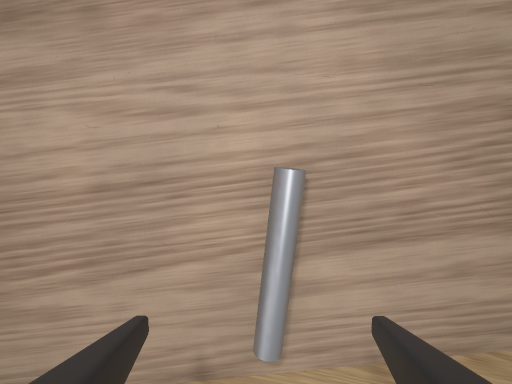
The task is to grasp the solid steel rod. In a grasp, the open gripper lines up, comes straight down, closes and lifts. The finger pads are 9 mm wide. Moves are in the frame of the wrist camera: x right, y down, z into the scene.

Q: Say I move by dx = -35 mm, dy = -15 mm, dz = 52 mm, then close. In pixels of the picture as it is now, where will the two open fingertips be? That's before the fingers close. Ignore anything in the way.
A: [120, 259] and [277, 259]

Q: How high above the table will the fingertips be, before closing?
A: 9 mm

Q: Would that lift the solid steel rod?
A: No
